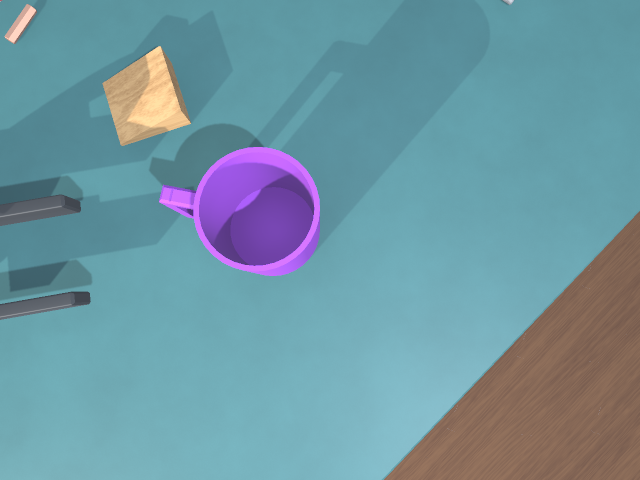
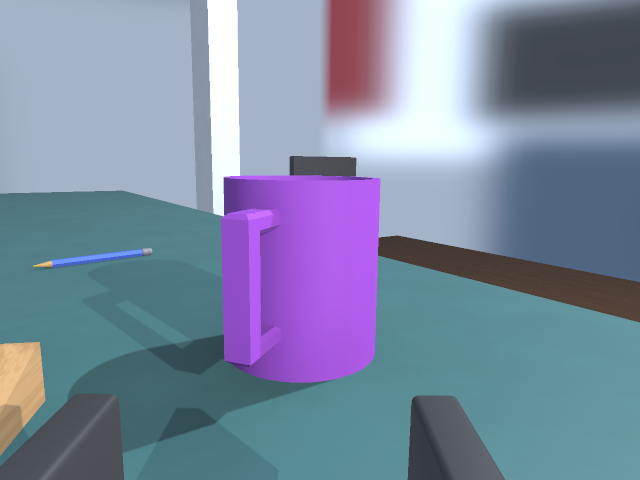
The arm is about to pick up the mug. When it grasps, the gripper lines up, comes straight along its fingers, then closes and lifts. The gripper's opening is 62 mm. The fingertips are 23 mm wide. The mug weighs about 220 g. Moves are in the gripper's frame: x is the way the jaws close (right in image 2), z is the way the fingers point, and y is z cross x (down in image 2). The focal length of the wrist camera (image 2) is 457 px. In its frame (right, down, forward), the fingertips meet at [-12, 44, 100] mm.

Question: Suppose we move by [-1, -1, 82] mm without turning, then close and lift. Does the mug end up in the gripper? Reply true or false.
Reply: false
